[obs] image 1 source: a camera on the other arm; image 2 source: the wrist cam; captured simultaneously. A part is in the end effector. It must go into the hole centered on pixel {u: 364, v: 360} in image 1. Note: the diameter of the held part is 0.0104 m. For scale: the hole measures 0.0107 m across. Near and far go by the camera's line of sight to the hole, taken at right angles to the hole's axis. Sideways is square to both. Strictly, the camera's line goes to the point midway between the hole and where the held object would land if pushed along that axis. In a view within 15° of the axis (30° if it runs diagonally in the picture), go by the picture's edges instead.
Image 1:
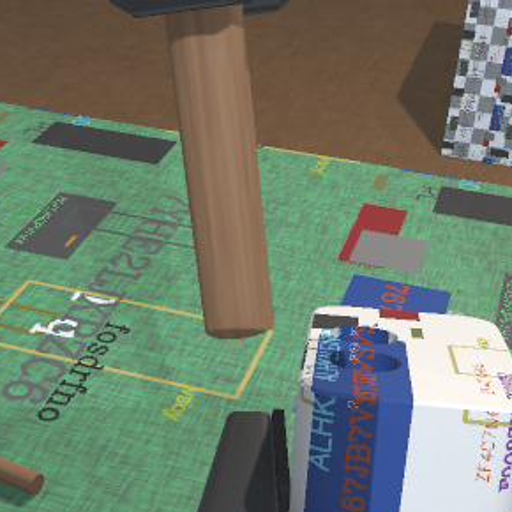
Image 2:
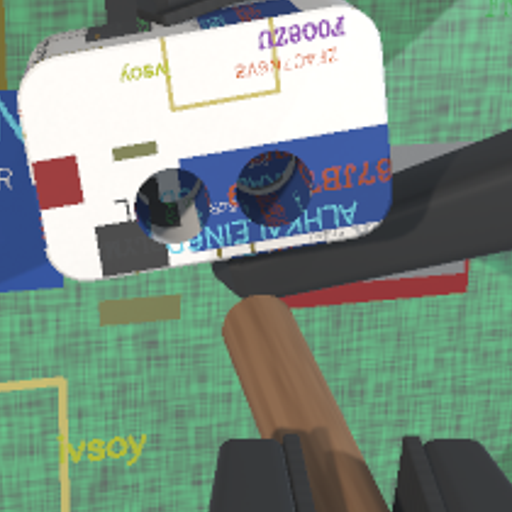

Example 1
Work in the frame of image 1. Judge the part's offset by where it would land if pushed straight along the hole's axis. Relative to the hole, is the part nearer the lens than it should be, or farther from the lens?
Farther

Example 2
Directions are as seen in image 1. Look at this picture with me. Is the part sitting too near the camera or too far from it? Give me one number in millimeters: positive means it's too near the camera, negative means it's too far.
-5.4 mm

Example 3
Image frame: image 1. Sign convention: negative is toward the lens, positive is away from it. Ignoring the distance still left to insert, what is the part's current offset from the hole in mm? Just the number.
5.4

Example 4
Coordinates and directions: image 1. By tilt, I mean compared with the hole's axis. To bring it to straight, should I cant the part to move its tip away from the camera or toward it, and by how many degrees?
Tip toward the camera, 4°

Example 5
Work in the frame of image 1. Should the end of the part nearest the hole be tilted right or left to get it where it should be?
left

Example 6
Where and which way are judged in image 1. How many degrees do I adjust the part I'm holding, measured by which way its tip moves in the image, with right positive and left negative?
-9°

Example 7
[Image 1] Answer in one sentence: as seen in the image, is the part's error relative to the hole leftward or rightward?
Its error is leftward.

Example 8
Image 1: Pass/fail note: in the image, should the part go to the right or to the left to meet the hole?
To the right

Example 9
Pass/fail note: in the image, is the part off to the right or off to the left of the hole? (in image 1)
Off to the left
